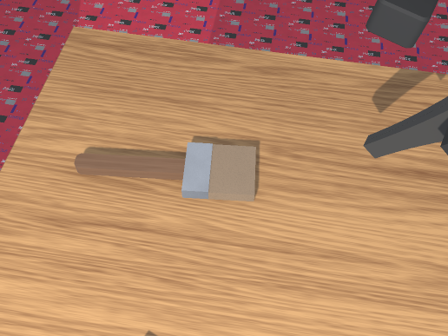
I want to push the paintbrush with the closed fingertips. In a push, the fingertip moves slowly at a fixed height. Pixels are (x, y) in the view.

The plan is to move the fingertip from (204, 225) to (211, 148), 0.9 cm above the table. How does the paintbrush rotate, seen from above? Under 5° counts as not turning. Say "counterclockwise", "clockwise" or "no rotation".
counterclockwise

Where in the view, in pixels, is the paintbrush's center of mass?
(188, 169)

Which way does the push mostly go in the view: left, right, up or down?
up
